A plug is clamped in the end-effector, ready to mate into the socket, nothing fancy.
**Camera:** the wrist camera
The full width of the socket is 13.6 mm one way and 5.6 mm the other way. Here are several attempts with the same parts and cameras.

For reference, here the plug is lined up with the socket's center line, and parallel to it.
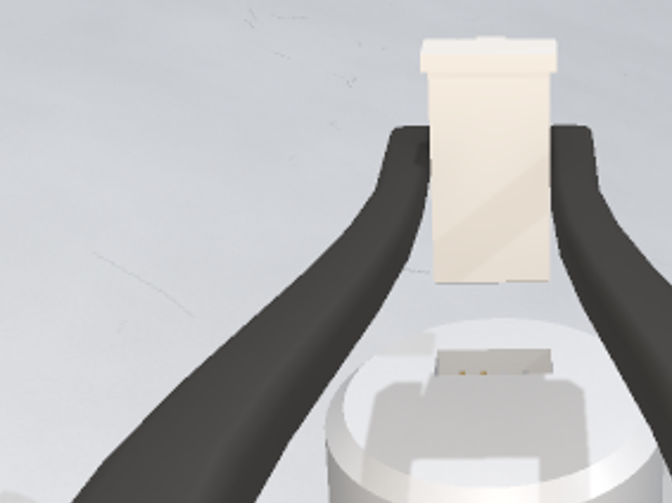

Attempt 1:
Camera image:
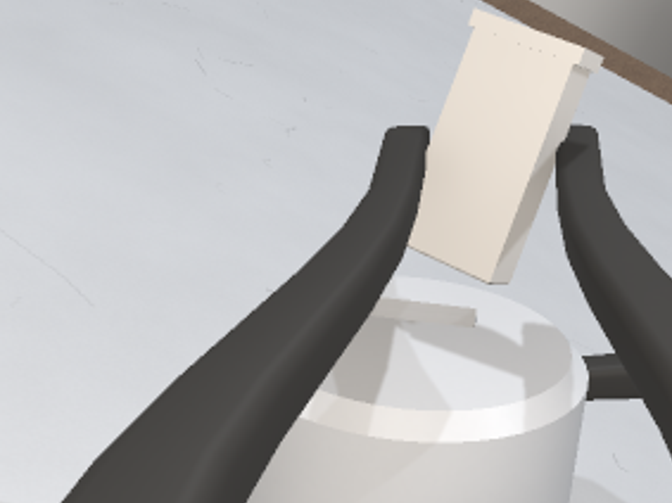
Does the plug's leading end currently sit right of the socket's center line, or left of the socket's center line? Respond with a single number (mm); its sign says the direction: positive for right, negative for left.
3.1

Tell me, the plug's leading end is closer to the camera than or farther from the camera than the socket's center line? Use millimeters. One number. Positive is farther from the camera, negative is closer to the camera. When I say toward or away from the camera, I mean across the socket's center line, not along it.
-0.7

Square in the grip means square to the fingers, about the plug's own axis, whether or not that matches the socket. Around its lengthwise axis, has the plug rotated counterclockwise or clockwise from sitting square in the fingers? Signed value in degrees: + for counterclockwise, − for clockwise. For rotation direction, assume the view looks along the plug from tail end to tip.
-27
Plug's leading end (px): [450, 263]
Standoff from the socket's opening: 6.3 mm

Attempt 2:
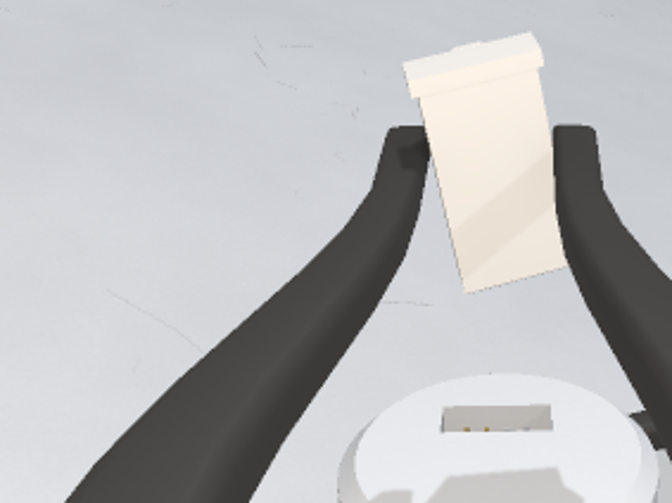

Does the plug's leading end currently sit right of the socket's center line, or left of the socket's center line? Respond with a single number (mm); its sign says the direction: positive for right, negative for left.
2.6

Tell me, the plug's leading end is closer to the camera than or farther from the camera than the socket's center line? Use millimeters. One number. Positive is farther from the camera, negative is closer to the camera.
-3.9

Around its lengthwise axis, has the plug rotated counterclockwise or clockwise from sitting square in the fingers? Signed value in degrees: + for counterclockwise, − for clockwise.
11
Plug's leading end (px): [516, 270]
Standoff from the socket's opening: 22.5 mm

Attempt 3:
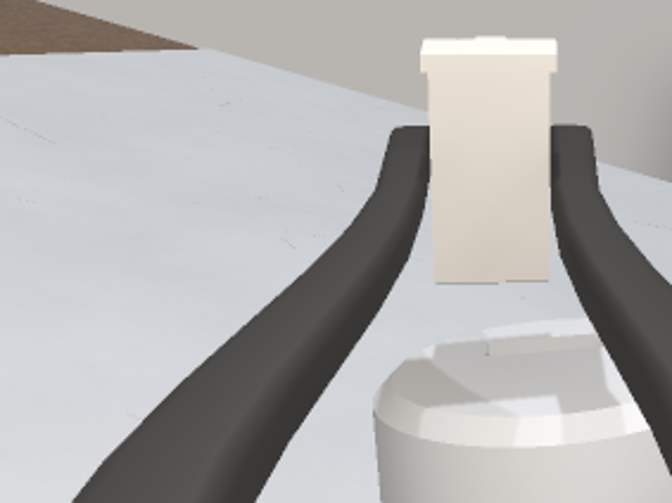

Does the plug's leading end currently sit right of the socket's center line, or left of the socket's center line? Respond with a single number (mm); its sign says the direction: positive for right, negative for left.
-5.6

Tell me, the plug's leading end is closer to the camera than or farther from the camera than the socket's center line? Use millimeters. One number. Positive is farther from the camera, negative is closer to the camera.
5.2

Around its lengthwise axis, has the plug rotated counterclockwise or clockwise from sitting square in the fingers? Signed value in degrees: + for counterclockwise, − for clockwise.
0
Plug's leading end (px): [492, 273]
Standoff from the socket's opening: 7.3 mm

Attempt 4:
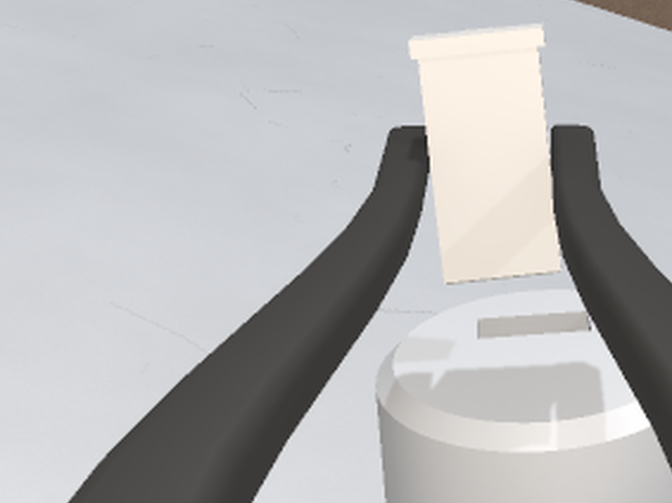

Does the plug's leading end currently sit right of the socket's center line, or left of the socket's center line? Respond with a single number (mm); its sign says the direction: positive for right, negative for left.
-3.2

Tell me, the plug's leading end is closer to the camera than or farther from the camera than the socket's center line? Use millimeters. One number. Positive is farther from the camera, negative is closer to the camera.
-8.9

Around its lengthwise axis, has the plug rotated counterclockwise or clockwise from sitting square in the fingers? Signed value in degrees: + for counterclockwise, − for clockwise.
-1
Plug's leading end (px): [503, 273]
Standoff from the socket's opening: 10.6 mm

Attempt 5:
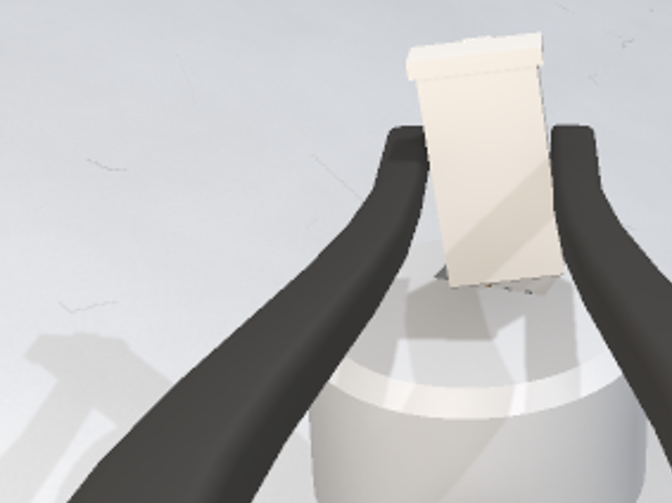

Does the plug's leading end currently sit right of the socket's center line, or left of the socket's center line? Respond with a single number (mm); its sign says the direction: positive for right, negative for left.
1.3

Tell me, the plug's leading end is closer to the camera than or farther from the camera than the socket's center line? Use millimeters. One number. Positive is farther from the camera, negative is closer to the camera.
-1.1

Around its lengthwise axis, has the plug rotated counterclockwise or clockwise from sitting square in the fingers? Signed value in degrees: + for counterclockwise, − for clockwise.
-1
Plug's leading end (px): [508, 272]
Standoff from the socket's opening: 0.9 mm

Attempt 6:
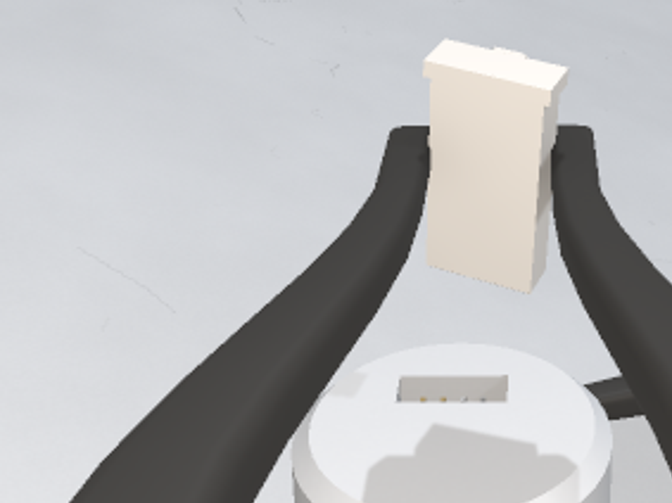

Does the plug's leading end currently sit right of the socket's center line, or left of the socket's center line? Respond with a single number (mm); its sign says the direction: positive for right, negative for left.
4.1

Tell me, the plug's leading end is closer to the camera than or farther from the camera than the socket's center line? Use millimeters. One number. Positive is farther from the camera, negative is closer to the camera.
-3.7

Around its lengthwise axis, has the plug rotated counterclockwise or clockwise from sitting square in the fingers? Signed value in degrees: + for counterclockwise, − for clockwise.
-21
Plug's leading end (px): [486, 269]
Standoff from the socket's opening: 18.9 mm
